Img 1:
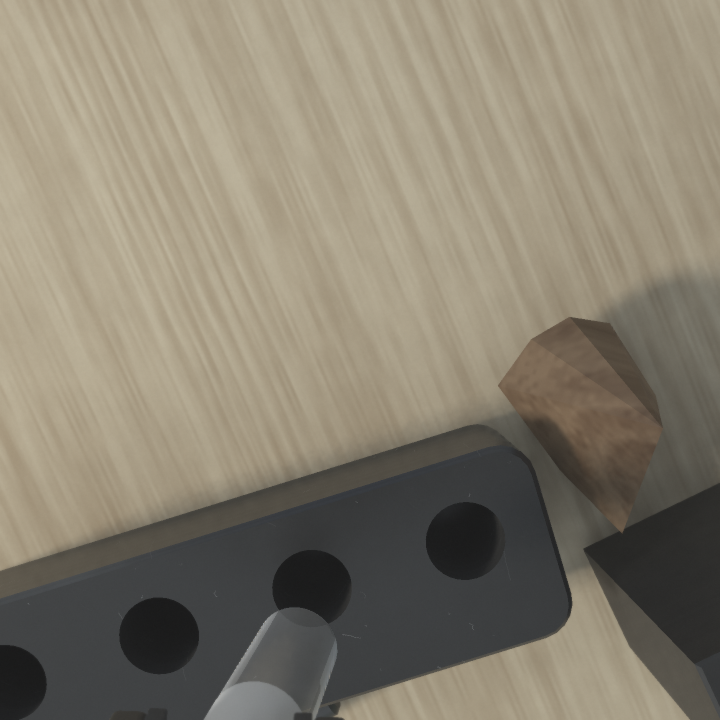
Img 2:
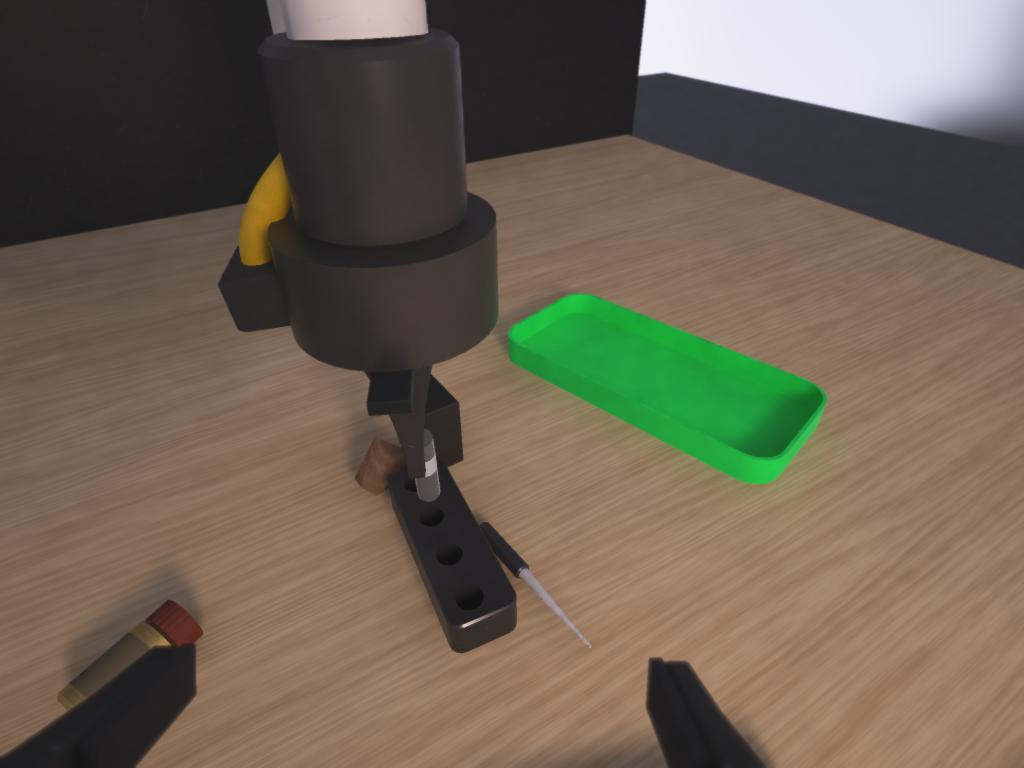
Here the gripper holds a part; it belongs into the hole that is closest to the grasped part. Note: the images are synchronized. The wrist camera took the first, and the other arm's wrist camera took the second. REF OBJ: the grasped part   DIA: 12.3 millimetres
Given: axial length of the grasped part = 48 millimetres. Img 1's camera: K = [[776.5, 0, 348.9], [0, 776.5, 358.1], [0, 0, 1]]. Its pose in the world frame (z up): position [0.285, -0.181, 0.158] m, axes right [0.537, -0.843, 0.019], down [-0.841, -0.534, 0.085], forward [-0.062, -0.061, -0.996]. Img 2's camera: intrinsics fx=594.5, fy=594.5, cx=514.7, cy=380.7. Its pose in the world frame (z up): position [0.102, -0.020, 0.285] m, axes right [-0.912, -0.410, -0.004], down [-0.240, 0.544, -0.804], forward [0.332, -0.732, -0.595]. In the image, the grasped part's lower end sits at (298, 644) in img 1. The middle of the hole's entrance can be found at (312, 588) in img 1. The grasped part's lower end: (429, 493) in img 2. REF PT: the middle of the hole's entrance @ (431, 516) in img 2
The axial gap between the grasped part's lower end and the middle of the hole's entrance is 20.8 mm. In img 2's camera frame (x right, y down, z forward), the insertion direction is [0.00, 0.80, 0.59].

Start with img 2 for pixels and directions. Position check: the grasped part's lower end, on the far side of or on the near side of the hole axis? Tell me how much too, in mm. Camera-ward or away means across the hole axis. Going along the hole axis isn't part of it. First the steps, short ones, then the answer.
Img 2: tip at (429, 493), hole at (431, 516)
Img 1: tip at (298, 644), hole at (312, 588)
Let g be the gap along the axis, d the offset away from img 2's camera, and s the offset to the right in img 2
s ≈ 0.4 mm
In img 2 it looks 12.6 mm out along the axis: 0.66 g + 0.75 d = 12.6
In img 1 it looks -1.4 mm across the axis (right is positive): 0.99 d + 0.14 s = -1.4
Solving: g = 20.8 mm, d = -1.5 mm
So: Near side, 1.5 mm
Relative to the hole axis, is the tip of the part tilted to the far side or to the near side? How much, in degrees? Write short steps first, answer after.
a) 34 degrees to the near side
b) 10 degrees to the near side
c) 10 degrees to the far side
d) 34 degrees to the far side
If it were straight, the part would be seen about 44° from end-on
It's seen about 34° from end-on
Its tail end leans 44 - 34 = 10° to the near side, so its tip points to the far side
So: c
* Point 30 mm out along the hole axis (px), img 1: (305, 670)
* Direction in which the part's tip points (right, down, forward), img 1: [0.14, -0.08, 0.99]
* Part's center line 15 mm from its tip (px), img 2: (426, 477)
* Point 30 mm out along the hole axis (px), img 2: (426, 479)
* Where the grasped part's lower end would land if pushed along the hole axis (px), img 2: (432, 518)
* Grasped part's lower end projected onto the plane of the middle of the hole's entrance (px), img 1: (303, 591)
